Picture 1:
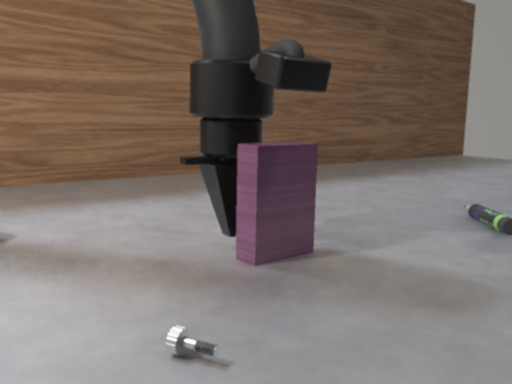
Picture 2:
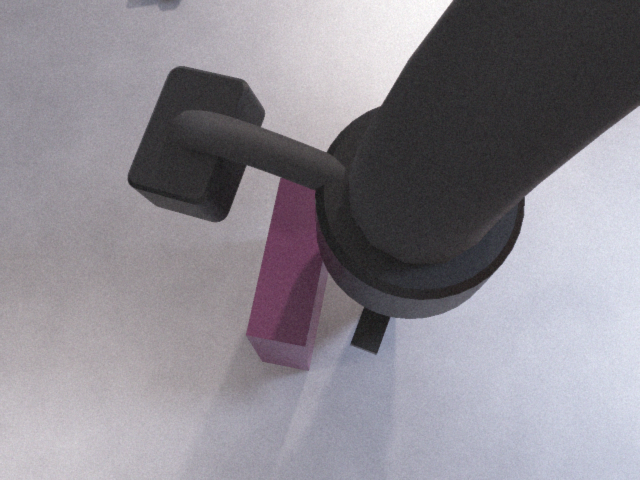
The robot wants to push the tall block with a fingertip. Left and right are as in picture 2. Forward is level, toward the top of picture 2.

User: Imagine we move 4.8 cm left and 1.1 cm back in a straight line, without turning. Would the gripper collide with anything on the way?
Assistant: Yes
